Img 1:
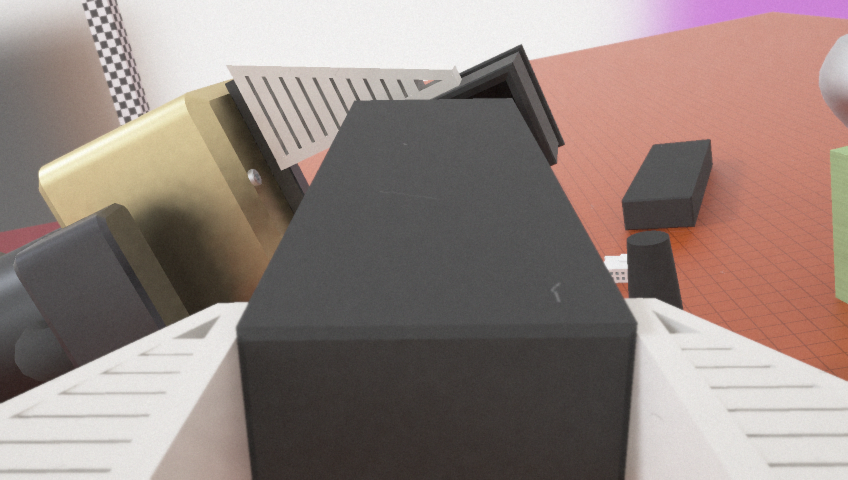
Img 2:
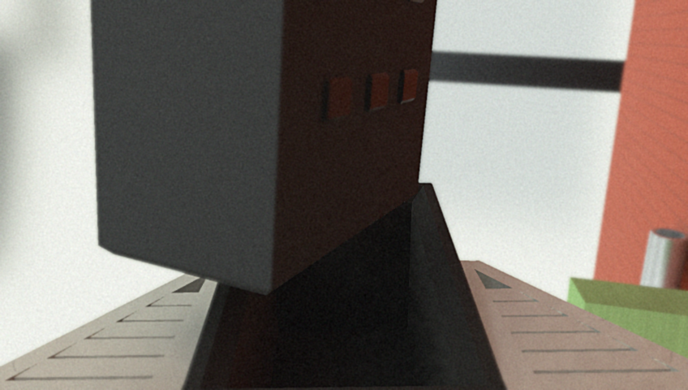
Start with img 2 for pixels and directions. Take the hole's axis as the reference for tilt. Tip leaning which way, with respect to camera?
Toward the camera.

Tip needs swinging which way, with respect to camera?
Away from the camera.

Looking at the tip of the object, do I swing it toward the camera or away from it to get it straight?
Away

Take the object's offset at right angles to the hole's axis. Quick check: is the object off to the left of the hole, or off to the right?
It's off to the left.

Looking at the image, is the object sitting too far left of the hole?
Yes

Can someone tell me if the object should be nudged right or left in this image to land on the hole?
It should be nudged right.

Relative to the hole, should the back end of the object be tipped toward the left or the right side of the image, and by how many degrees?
Toward the left side, 5 degrees
